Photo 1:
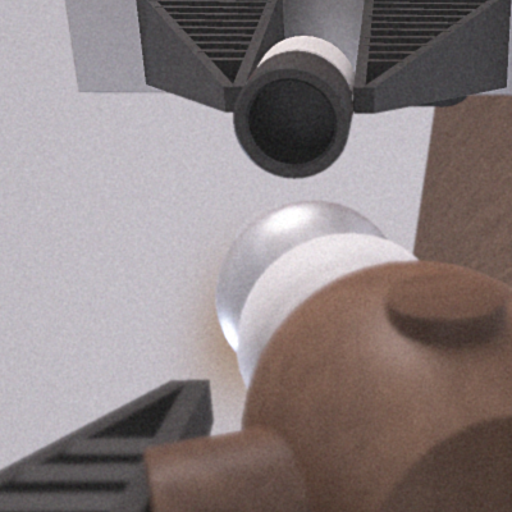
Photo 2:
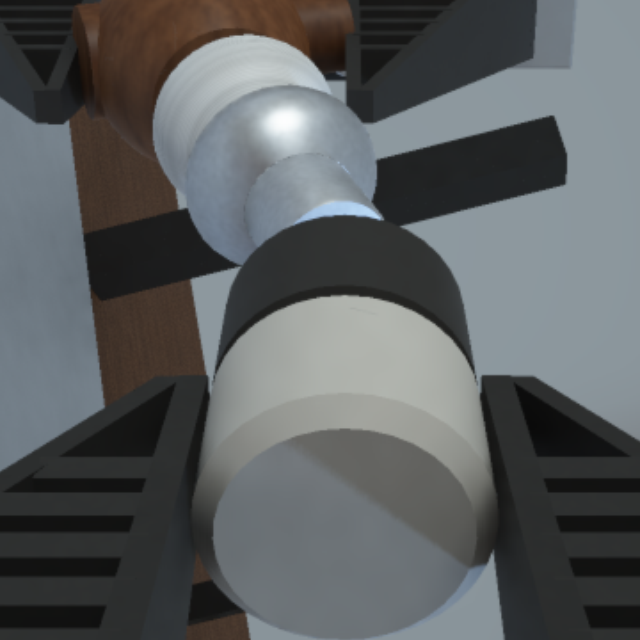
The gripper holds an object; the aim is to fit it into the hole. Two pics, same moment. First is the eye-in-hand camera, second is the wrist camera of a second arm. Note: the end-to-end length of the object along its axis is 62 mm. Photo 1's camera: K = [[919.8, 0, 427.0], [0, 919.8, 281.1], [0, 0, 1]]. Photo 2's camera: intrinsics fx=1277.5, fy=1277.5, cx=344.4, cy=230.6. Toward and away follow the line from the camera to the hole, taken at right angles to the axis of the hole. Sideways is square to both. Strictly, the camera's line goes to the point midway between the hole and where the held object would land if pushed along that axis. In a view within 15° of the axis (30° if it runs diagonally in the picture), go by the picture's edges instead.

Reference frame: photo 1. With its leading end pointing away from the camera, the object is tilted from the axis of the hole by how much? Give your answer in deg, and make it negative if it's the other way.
12

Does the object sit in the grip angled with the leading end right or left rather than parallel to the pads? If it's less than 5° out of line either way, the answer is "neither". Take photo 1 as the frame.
Left

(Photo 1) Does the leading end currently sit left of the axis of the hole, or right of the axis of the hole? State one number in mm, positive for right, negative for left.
4.0

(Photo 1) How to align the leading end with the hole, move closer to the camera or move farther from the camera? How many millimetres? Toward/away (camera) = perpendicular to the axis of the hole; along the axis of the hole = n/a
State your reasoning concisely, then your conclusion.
Photo 1: leading end at (278, 249), hole at (291, 124)
Photo 2: leading end at (333, 253), hole at (344, 320)
Let g be the gap along the axis, d the offset away from photo 1's camera, and s the offset to the right in photo 1
s ≈ 4.0 mm
In photo 1 it looks 14.7 mm out along the axis: 0.29 g + 0.95 d - 0.05 s = 14.7
In photo 2 it looks 6.2 mm out along the axis: 0.49 g - 0.81 d - 0.32 s = 6.2
Solving: g = 27.4 mm, d = 7.3 mm
Final answer: 7.3 mm closer

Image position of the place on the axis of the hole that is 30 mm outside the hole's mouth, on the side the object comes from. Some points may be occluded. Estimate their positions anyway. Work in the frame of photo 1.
(262, 194)

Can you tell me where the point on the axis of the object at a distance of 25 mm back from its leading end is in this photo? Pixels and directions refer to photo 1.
(334, 324)

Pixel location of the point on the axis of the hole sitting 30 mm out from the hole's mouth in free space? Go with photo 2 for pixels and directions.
(344, 160)

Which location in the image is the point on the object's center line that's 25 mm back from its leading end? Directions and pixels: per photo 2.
(255, 141)

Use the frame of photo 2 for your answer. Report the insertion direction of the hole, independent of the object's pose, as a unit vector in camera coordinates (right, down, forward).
[0.00, 0.43, -0.90]

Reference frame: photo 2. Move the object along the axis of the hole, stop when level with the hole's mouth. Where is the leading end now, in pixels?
(330, 416)

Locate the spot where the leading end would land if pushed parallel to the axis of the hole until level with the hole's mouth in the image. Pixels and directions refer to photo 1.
(301, 177)
